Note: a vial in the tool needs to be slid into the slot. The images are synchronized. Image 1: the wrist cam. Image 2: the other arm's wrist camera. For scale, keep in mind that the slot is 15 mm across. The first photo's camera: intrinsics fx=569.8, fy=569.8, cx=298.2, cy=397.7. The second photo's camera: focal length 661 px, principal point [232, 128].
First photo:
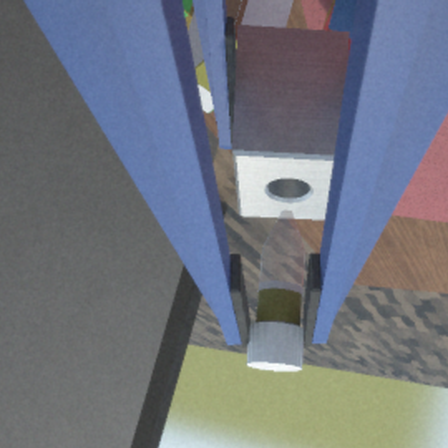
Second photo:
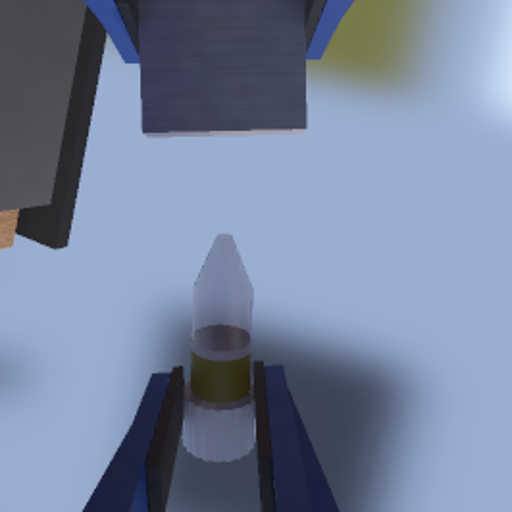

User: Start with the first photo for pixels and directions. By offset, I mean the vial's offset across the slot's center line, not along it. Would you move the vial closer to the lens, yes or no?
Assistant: No
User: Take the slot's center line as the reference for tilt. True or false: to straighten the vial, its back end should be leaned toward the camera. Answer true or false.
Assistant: true
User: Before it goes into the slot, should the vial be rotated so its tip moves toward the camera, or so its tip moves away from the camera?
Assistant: It should be rotated so its tip moves away from the camera.
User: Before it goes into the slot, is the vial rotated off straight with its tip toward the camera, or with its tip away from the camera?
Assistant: It's rotated with its tip toward the camera.
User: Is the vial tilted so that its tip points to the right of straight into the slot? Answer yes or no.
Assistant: yes
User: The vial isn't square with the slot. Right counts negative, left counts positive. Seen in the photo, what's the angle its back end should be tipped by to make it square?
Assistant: -3°
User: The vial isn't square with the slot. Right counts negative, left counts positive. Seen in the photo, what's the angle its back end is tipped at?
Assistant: 3°
